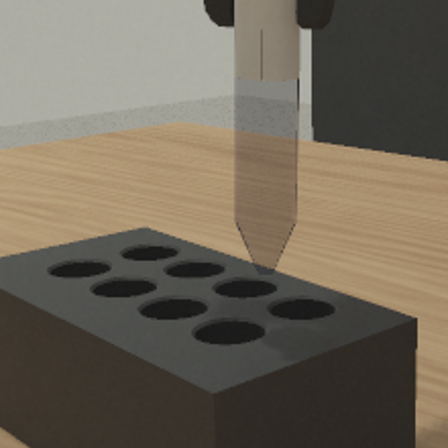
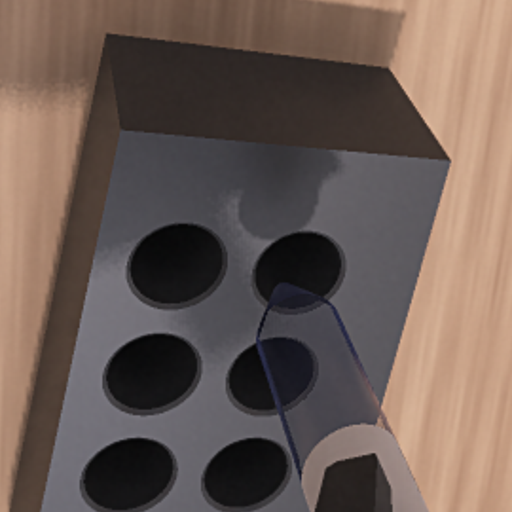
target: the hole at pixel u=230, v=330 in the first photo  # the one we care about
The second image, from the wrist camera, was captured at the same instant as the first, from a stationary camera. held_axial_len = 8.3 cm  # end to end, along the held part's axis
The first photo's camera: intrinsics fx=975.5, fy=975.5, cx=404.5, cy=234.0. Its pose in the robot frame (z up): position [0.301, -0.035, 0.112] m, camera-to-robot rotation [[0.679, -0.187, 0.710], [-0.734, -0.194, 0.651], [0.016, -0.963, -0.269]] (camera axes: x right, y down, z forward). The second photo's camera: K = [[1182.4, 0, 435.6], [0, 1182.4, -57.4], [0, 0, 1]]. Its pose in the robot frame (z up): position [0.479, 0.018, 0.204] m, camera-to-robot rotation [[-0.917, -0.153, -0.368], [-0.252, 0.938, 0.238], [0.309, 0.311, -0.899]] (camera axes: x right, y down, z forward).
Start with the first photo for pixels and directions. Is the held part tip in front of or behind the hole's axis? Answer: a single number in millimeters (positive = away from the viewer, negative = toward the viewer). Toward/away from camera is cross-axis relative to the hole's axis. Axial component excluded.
0
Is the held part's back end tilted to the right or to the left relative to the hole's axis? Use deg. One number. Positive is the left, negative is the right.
-2
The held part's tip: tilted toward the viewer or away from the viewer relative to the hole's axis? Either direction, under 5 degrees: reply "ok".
ok
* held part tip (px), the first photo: [265, 272]
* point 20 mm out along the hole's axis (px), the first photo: [227, 239]
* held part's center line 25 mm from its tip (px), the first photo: [266, 156]
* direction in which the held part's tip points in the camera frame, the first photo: [-0.05, 0.95, 0.30]
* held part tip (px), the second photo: [283, 291]
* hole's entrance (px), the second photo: [299, 273]
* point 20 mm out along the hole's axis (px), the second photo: [326, 346]
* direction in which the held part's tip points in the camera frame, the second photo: [-0.32, -0.26, 0.91]
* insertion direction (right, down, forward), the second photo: [-0.31, -0.31, 0.90]
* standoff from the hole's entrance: 12 mm
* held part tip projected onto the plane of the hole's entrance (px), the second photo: [268, 247]
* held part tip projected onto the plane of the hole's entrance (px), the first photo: [266, 328]
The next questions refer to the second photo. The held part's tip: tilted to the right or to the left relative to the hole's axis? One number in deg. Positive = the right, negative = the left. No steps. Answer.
-2
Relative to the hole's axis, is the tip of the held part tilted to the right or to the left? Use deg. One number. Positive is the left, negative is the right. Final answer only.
2
